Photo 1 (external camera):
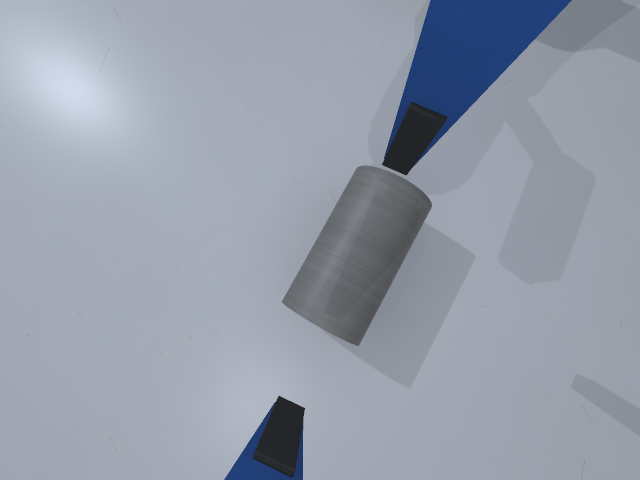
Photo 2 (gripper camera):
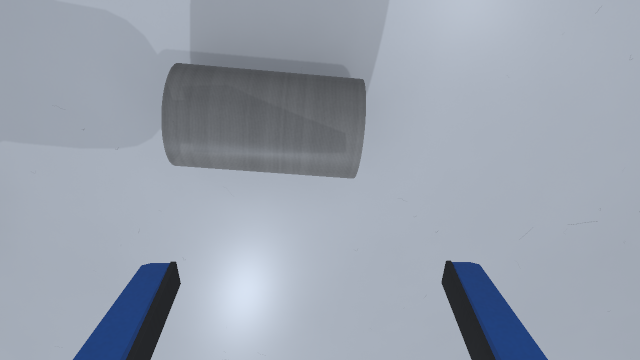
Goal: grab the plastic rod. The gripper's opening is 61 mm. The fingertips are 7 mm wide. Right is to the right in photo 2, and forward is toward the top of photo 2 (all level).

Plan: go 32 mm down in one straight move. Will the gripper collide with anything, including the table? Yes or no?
No
